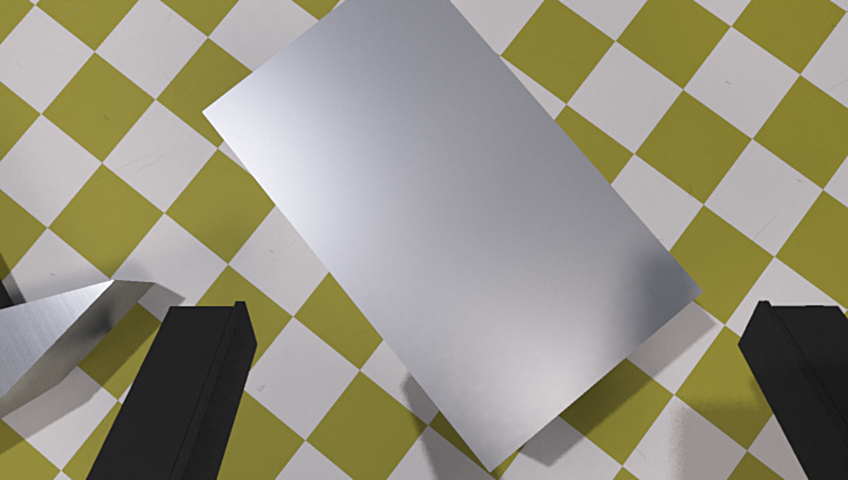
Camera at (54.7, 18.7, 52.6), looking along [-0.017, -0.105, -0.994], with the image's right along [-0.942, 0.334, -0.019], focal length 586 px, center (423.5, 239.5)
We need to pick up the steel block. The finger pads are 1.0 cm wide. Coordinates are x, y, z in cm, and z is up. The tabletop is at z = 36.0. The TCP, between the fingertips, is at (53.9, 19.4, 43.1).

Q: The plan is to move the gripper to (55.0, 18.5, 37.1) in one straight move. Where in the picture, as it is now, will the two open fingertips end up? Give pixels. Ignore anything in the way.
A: (270, 295) and (571, 295)

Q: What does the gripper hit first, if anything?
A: The steel block
